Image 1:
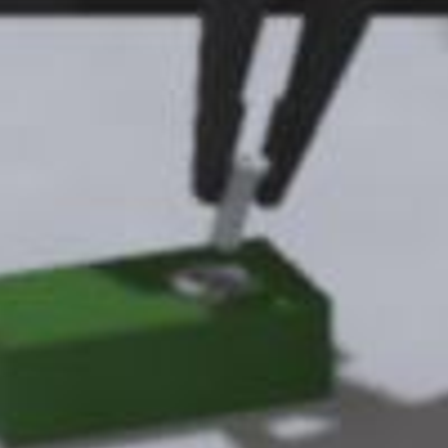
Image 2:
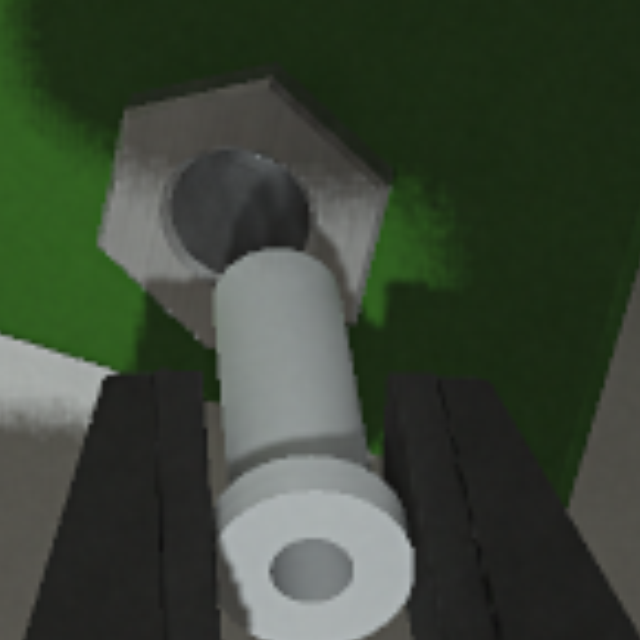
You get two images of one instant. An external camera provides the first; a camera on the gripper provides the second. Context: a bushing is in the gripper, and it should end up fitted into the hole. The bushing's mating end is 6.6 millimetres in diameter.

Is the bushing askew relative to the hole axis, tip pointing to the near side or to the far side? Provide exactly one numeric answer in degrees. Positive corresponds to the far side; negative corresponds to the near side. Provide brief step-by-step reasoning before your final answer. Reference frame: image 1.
If it were straight, the bushing would be seen about 71° from end-on
It's seen about 71° from end-on
Its back end leans 71 - 71 = 0°
=> 0
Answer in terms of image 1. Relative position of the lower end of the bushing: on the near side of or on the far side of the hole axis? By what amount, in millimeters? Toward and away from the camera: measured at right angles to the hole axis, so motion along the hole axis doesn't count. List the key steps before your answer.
Image 1: tip at (223, 242), hole at (209, 277)
Image 2: tip at (276, 301), hole at (238, 220)
Let g be the gap along the axis, d the offset away from image 1's camera, and s the offset to the right in image 1
s ≈ 3.0 mm
In image 1 it looks 6.8 mm out along the axis: 0.94 g + 0.34 d = 6.8
In image 2 it looks 3.1 mm out along the axis: 0.5 g - 0.84 d + 0.2 s = 3.1
Solving: g = 6.8 mm, d = 1.1 mm
=> 1.1 mm to the far side
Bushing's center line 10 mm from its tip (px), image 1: (236, 195)
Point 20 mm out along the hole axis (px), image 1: (207, 180)
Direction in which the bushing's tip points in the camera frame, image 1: [-0.20, 0.82, 0.54]
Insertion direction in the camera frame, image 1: [0.07, 0.85, 0.53]
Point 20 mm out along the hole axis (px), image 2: (166, 435)
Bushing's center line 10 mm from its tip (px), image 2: (295, 442)
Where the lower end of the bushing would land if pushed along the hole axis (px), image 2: (294, 235)
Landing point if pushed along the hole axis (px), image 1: (224, 275)
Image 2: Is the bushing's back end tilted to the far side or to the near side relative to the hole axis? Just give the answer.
Far side
